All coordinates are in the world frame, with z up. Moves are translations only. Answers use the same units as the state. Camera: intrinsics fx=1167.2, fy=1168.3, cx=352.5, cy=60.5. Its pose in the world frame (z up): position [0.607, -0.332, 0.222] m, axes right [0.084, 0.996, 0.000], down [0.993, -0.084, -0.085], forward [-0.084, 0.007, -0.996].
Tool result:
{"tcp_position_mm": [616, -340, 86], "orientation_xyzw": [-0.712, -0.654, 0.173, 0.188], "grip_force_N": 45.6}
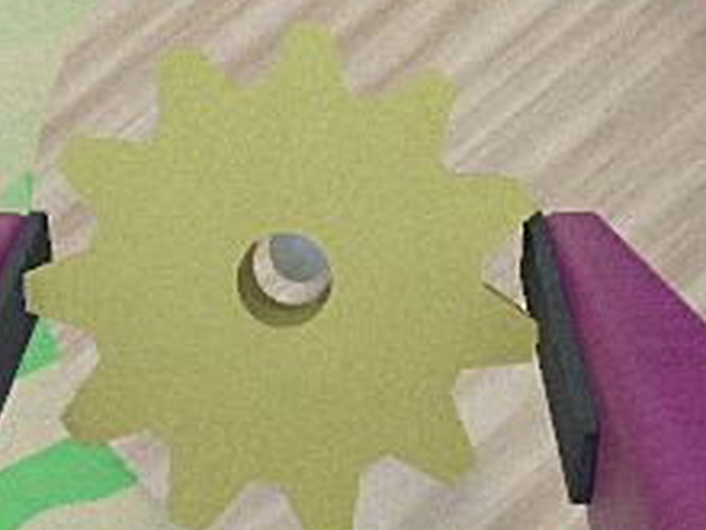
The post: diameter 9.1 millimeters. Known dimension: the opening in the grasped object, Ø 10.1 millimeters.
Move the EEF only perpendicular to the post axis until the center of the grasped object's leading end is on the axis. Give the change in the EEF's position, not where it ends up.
[0, 0, 0]
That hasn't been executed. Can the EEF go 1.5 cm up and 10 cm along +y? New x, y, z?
[616, -240, 101]
